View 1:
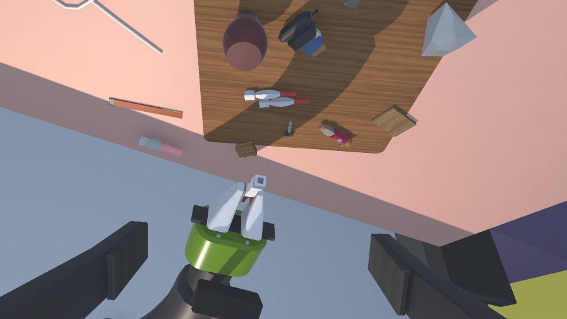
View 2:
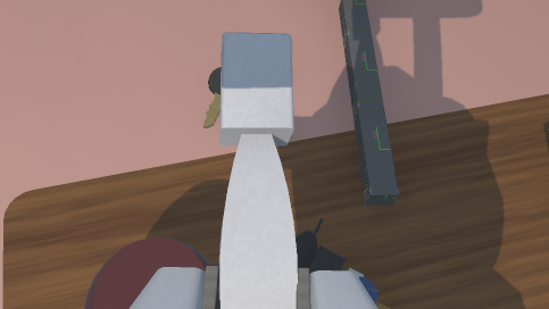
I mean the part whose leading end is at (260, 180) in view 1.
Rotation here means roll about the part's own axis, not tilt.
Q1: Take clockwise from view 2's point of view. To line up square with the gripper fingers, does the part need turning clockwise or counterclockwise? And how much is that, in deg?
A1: 4.2° counterclockwise
